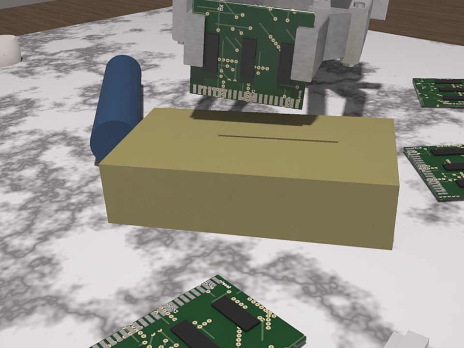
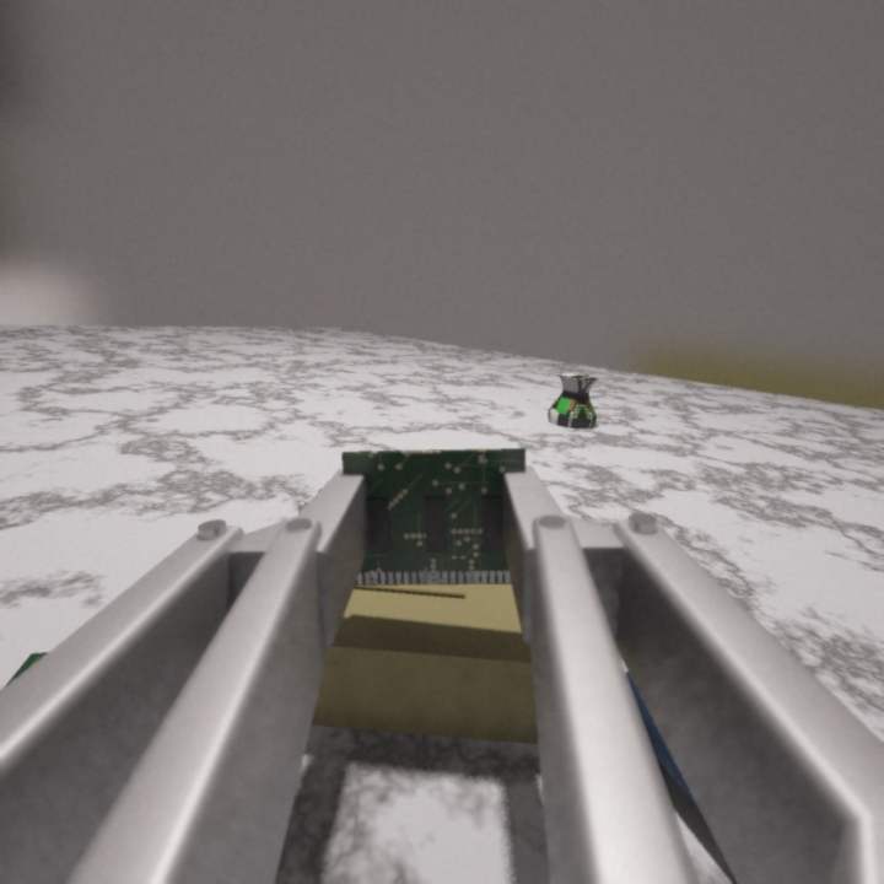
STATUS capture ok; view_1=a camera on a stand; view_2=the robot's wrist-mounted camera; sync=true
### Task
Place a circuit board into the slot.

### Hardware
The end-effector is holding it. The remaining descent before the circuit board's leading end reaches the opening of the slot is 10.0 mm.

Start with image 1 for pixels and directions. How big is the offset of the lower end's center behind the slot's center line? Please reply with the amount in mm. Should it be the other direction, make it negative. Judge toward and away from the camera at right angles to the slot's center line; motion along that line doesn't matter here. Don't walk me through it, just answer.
13
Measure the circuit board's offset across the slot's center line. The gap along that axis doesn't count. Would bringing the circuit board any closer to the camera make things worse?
No
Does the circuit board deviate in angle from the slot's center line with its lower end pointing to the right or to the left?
Left
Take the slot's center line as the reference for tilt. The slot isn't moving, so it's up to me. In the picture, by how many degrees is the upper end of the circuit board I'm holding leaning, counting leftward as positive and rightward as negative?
-6°
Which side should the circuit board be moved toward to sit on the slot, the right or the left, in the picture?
right
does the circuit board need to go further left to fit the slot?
no
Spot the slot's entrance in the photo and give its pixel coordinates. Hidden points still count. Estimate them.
(276, 138)
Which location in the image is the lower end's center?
(245, 101)
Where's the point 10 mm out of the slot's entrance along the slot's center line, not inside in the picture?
(276, 112)
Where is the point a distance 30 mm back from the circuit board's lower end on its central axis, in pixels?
(251, 22)
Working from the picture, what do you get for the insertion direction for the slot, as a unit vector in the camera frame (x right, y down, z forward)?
[0.04, 0.89, 0.46]
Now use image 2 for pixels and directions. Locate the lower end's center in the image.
(437, 583)
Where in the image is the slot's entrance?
(387, 589)
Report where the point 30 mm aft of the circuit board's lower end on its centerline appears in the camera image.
(434, 474)
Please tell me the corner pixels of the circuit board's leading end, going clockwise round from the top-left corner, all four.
(354, 582), (521, 581), (522, 584), (353, 586)
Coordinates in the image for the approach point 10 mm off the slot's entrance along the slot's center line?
(389, 558)
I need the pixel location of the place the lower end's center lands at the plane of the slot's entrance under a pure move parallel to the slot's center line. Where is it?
(434, 616)
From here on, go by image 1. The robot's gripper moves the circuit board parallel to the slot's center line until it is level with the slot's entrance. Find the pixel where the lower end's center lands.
(245, 125)
